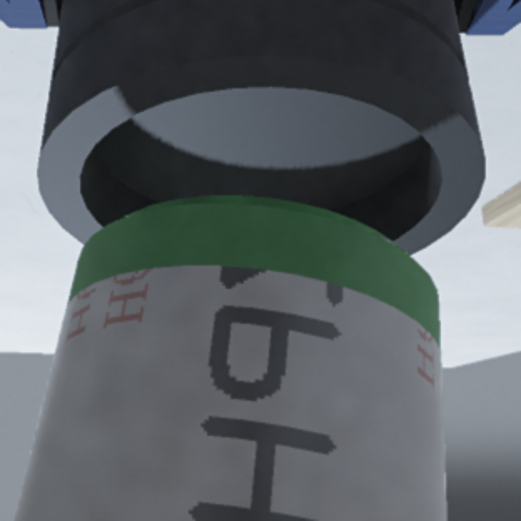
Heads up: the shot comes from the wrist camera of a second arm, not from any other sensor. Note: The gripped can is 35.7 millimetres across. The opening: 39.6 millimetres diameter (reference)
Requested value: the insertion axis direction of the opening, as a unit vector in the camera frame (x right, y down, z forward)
[0.00, -0.81, 0.59]

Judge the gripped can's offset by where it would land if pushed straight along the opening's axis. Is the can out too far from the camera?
No

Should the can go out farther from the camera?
Yes

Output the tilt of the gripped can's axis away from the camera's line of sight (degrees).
65

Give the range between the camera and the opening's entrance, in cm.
9.7 cm

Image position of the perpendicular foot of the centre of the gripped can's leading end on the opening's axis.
[262, 288]

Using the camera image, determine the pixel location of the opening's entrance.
[259, 195]

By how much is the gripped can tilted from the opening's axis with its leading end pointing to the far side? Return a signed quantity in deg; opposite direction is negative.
1

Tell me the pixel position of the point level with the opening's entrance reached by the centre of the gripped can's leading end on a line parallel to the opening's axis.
[254, 182]

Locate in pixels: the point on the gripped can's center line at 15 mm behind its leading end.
[240, 429]

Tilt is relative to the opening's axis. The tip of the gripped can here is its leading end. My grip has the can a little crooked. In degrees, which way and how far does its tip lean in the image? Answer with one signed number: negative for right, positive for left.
-7°

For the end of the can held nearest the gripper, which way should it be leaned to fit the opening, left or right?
right

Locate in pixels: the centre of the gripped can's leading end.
[256, 277]

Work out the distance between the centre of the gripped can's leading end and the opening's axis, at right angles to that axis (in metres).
0.0027
